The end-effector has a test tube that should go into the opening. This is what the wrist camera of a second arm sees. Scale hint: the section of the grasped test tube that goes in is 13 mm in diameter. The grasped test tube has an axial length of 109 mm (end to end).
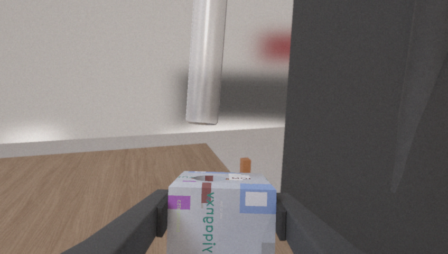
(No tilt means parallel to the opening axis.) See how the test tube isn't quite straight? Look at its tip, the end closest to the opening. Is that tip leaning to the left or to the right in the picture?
Left
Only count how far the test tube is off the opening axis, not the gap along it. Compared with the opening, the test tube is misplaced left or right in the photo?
Left
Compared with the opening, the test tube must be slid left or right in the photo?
Right
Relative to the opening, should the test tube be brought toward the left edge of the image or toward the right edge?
It should be brought toward the right edge.
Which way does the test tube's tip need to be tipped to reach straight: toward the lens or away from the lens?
Toward the lens, by 7°.
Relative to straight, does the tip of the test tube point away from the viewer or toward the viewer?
away
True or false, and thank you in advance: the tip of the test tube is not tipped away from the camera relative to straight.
False
